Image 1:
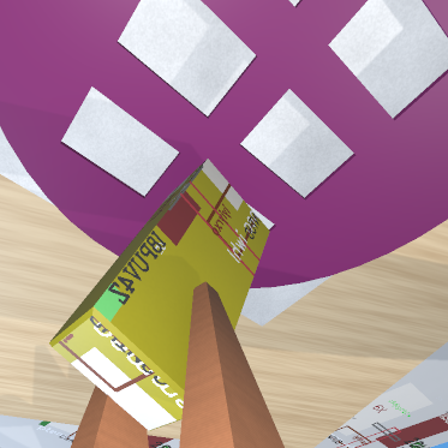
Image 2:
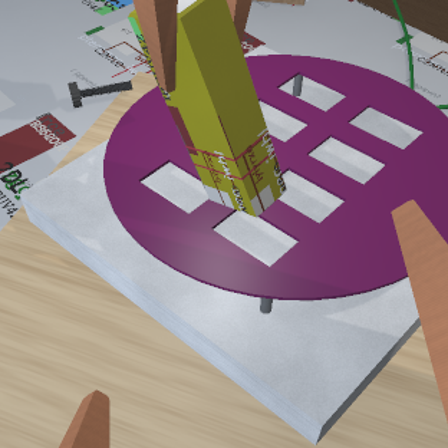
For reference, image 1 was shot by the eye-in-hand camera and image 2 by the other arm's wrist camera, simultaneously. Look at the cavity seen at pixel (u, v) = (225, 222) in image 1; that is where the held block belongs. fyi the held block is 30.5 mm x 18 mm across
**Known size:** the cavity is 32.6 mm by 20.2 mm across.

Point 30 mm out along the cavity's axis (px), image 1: x=235, y=275
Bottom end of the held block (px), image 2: x=247, y=196
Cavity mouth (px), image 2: x=255, y=234
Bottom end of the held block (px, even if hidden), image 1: x=219, y=211

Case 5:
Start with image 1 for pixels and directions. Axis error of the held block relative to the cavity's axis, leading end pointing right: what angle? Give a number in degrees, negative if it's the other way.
18

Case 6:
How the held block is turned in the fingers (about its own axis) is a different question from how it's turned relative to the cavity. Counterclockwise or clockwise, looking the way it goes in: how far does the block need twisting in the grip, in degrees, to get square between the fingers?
clockwise, 6 degrees

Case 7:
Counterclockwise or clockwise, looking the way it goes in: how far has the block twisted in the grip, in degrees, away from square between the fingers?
counterclockwise, 6 degrees
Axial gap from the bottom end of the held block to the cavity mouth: 10 mm
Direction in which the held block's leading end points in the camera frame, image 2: [0.35, 0.62, 0.71]

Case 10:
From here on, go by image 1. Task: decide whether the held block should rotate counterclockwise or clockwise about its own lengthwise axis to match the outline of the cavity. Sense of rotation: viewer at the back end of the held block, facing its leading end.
Counterclockwise
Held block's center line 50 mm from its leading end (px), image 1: x=169, y=299
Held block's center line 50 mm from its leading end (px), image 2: x=203, y=83
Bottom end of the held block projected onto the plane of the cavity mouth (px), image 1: x=217, y=194
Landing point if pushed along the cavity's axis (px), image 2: x=246, y=215

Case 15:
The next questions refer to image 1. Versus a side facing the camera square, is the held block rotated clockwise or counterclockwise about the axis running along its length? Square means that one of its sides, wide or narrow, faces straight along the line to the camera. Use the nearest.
Clockwise

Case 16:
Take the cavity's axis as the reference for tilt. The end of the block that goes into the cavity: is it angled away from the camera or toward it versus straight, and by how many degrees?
Away from the camera, 11°

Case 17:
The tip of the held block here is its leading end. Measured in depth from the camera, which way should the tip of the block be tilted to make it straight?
Toward the camera
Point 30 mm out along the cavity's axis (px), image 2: x=258, y=177

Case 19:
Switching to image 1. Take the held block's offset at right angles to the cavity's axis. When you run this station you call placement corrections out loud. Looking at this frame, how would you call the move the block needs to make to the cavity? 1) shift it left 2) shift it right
2

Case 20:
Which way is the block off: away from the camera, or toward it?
toward

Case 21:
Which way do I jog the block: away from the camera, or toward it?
away

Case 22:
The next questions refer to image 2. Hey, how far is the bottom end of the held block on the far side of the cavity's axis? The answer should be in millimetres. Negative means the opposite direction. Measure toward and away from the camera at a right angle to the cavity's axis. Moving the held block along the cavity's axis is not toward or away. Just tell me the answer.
11

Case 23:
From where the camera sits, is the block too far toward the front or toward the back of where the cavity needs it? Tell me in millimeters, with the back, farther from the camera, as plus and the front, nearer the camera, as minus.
+11 mm
